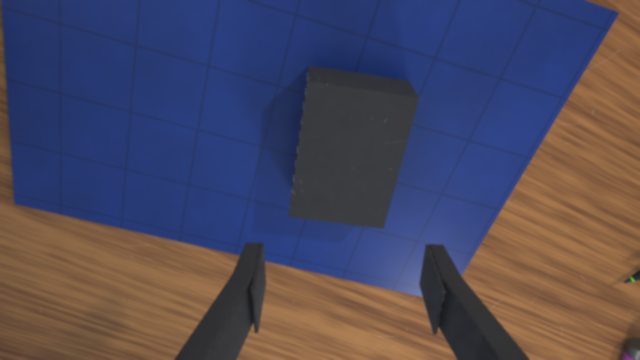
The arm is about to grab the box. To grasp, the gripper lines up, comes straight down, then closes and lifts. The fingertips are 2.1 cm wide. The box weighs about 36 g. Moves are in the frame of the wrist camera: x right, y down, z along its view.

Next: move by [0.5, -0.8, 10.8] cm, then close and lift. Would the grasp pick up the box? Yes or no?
No
